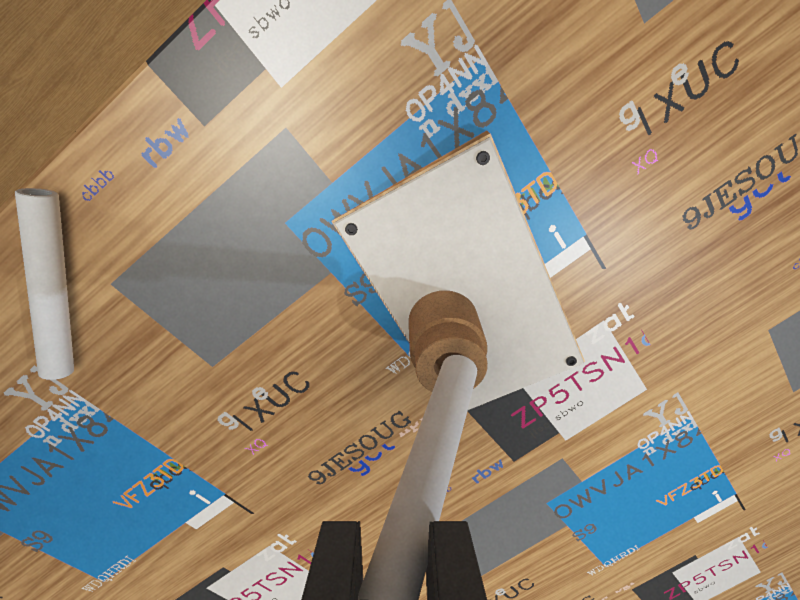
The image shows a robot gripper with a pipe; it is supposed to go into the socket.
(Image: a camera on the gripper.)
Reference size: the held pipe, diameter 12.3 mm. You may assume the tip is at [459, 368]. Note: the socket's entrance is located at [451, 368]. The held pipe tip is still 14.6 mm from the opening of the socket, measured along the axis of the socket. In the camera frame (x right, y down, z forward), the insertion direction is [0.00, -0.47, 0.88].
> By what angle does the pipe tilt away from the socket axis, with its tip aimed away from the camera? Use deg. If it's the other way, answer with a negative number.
-1
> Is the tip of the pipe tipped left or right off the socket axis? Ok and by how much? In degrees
19 degrees right
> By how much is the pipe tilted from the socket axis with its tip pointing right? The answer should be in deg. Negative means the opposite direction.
19
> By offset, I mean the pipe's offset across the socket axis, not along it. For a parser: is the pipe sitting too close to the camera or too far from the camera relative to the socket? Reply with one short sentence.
It is too close to the camera.
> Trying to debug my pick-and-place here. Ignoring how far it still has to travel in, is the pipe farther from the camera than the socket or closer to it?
Closer
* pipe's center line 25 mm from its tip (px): [443, 422]
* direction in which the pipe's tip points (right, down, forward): [0.31, -0.51, 0.80]
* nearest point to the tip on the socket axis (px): [456, 393]
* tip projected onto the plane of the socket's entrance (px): [454, 345]
